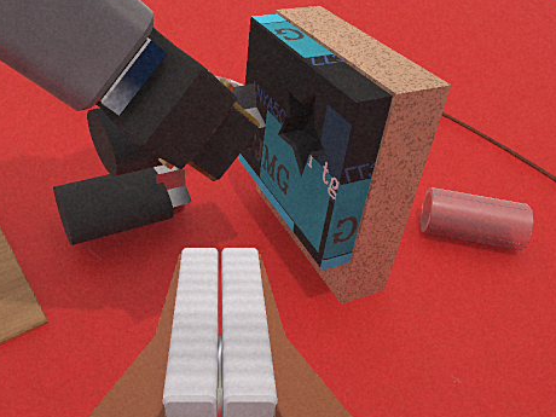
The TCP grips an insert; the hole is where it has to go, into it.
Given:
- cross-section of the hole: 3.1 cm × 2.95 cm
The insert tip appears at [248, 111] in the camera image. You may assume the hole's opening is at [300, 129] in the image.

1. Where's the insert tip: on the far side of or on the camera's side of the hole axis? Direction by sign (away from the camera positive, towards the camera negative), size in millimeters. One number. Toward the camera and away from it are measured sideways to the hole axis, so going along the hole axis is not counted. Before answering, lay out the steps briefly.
Leading end at [248, 111], hole at [300, 129]
Gap along the axis ≈ 14.8 mm
Pushed straight in, it lands at [284, 106]
Its miss has a component of 12.0 px away from the camera
Scale that way ≈ 1.3 px/mm
Offset = 12.0 / 1.3 = 9.2 mm
Answer: 9.2
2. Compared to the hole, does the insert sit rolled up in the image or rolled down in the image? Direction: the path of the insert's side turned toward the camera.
Up
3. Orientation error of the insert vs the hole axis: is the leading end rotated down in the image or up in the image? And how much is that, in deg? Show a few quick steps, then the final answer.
Leading end at [248, 111]
50 mm back along its center line: [115, 138]
If it were straight, that would be at [112, 133]
The difference has a component of 5.6 px down in the image
At about 3.03 px/mm, that's 5.6 / 3.03 = 1.8 mm
Its tail end leans asin(1.8 / 50) = 2° that way, so its leading end points up in the image
Answer: 2 degrees up
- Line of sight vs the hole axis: 61 degrees
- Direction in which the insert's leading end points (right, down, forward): [0.90, -0.21, 0.39]
